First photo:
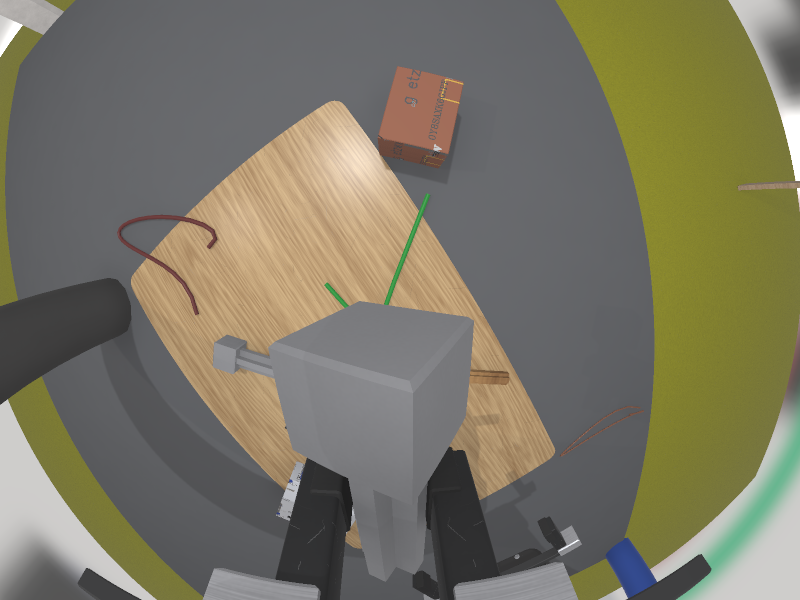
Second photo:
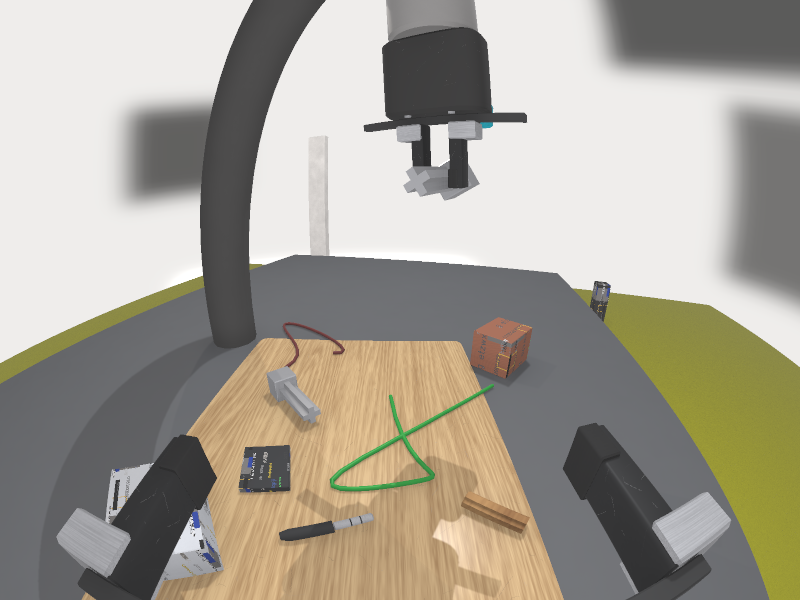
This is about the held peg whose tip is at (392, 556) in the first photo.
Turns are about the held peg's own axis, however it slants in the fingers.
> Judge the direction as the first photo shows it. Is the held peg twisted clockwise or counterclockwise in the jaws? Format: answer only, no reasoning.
Clockwise
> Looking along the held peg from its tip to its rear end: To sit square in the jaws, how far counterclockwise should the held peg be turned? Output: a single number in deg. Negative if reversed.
-30.4
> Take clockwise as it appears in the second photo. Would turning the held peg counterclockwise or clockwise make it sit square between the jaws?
Clockwise
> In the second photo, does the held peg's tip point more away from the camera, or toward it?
Toward
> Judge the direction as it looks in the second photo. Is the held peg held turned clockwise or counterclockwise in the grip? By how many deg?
30.4° counterclockwise
